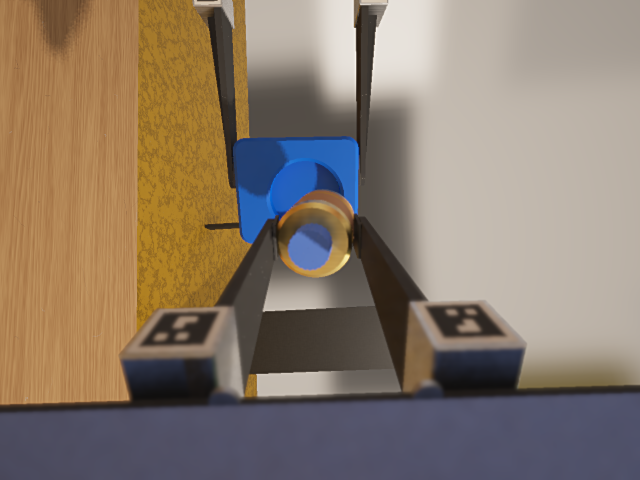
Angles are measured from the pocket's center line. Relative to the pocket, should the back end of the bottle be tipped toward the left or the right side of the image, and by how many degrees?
Toward the right side, 8.3 degrees
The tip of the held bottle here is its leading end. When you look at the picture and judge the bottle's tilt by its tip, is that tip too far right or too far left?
The tip is too far right.
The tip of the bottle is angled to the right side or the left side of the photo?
It is angled to the right side.
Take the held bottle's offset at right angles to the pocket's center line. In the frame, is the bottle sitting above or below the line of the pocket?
Below
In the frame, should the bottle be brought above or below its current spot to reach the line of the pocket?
Above
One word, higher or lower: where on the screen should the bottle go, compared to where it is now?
higher
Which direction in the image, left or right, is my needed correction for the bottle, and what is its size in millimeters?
Left, 11.0 mm
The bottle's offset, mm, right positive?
11.0 mm
